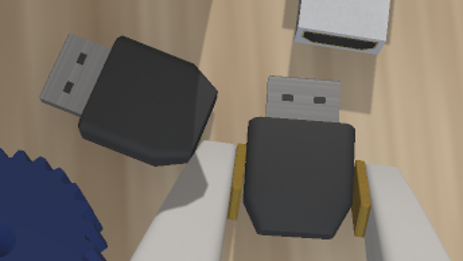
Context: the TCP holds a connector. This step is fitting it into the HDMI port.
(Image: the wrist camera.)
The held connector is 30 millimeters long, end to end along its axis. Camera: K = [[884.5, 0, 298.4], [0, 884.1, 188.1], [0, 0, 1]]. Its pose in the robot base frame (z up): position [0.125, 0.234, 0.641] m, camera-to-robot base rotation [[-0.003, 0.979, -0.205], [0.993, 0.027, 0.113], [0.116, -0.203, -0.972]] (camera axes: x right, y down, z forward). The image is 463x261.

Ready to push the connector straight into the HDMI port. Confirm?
Not yet. Tilt the connector's back end 4 degrees left, pivoting on its leading end. Shift the connector 6 mm right. Then guide it straight in.
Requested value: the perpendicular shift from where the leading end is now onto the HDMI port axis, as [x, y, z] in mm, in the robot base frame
[0.7, 5.9, 0.2]
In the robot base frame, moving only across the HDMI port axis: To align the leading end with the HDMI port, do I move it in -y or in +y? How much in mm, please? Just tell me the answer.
+y, 6 mm
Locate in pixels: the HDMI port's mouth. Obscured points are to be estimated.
(339, 41)
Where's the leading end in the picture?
(303, 81)
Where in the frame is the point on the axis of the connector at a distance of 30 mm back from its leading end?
(295, 233)
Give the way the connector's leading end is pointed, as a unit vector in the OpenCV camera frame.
[0.05, -0.98, 0.21]
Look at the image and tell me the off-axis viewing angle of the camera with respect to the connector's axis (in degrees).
71 degrees
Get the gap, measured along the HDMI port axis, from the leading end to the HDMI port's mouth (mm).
9 mm
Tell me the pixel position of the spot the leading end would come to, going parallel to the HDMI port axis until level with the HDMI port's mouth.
(309, 37)
